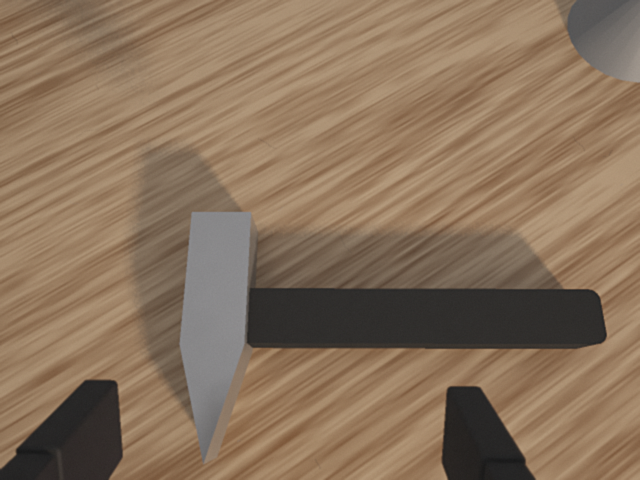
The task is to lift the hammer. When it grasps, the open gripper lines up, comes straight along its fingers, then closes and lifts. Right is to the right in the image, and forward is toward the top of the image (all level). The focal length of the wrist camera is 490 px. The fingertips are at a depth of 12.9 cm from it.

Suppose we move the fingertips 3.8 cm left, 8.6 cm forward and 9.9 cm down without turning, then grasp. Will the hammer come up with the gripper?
Yes.

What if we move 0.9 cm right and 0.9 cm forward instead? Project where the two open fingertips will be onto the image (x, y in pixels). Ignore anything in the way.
(158, 385) and (473, 391)

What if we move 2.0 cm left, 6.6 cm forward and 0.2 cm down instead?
(87, 192) and (360, 196)
